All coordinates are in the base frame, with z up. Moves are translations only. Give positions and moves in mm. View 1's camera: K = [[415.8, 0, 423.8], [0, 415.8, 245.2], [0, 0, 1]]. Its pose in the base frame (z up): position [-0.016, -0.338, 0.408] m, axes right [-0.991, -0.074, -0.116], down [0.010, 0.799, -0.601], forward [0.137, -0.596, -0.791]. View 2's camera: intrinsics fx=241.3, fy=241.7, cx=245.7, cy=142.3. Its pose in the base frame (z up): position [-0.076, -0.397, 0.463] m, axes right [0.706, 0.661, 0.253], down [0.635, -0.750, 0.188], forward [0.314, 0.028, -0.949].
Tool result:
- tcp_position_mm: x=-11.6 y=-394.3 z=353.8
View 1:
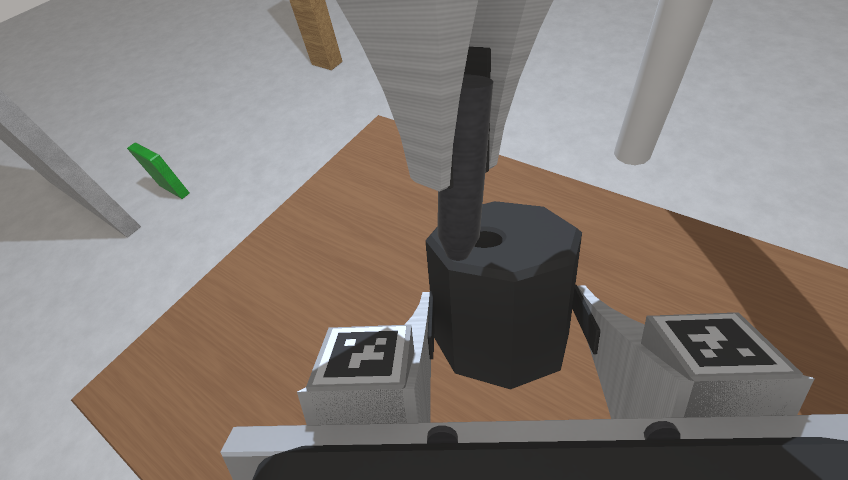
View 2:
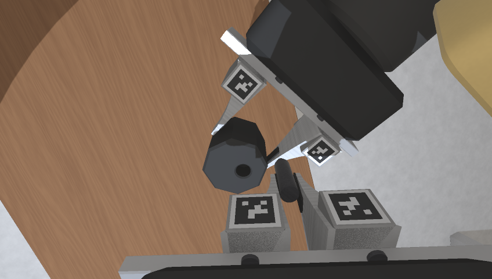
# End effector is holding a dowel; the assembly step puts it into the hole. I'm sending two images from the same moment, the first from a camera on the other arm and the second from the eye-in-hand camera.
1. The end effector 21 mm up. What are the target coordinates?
x=-11.6 y=-394.3 z=374.8
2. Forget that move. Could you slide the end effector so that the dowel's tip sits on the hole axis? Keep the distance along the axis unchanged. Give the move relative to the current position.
x=-5.7 y=-23.6 z=-9.6
